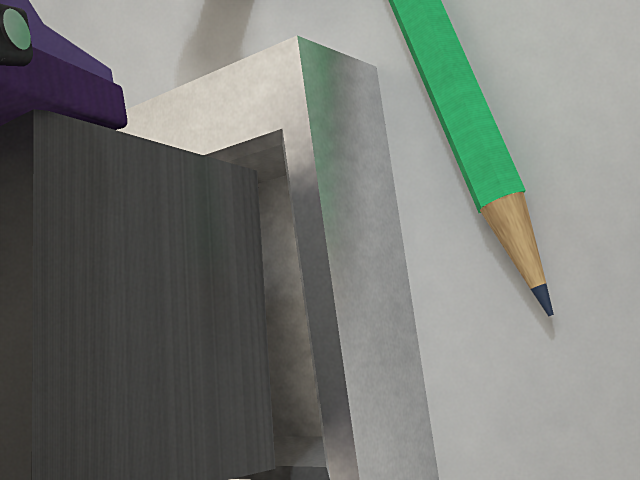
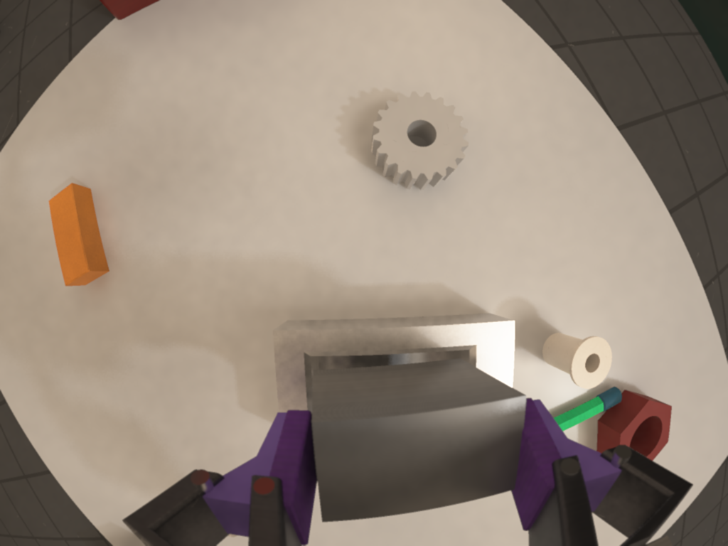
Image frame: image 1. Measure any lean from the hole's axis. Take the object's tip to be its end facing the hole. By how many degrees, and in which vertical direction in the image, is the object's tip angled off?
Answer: 6.6° down

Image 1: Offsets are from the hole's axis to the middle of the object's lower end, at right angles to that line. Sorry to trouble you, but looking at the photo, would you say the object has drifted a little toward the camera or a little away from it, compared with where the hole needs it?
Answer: away

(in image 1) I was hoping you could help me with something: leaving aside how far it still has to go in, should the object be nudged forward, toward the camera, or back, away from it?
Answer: forward

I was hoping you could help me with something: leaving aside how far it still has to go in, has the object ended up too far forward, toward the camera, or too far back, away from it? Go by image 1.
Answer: back

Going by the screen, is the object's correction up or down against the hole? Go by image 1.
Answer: The correction is up on the screen.

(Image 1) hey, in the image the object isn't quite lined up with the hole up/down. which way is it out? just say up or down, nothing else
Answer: down

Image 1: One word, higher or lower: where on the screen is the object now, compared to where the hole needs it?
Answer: lower
